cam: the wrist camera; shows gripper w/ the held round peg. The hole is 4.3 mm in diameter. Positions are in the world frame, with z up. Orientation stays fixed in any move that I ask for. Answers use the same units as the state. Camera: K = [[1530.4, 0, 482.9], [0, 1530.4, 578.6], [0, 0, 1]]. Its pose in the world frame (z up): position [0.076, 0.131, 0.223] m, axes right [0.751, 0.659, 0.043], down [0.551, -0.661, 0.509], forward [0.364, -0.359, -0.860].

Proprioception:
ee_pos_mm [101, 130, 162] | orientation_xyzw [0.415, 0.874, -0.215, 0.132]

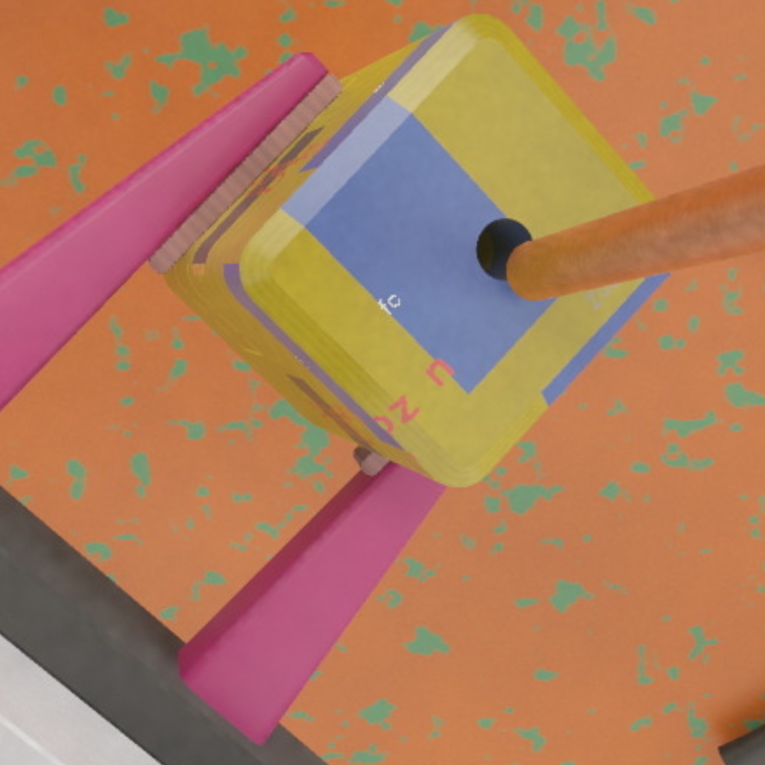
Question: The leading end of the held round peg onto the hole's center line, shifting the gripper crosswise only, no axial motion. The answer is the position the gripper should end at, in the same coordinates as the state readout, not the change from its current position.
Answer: [99, 130, 162]
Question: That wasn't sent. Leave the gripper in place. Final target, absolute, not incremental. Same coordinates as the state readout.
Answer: [101, 130, 162]
